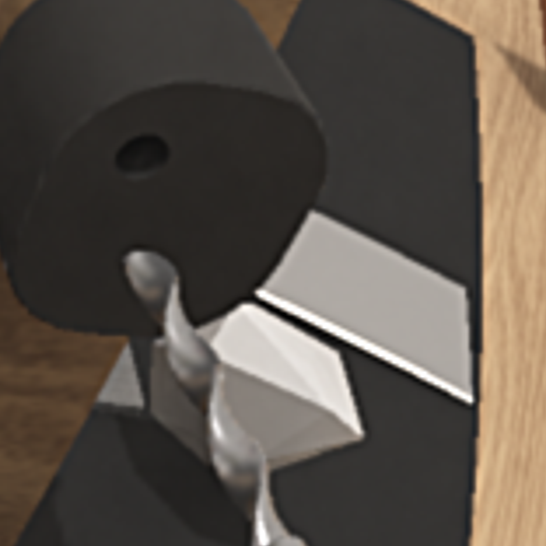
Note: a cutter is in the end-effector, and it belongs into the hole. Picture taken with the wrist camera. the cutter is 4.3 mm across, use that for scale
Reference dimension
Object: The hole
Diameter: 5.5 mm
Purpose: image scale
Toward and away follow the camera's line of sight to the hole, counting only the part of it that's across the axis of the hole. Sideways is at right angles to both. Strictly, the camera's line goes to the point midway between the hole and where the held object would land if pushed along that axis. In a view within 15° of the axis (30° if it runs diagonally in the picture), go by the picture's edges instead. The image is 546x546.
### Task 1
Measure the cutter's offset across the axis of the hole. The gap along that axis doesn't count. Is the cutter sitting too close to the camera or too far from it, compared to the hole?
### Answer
Too far
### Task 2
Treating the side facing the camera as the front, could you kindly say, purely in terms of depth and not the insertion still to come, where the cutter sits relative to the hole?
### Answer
Behind it
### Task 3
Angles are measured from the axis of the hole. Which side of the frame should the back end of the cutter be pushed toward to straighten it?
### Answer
Left
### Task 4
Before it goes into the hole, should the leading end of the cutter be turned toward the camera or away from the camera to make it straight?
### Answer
toward
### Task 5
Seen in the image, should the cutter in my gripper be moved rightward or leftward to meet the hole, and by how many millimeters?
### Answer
Rightward, 3.8 mm
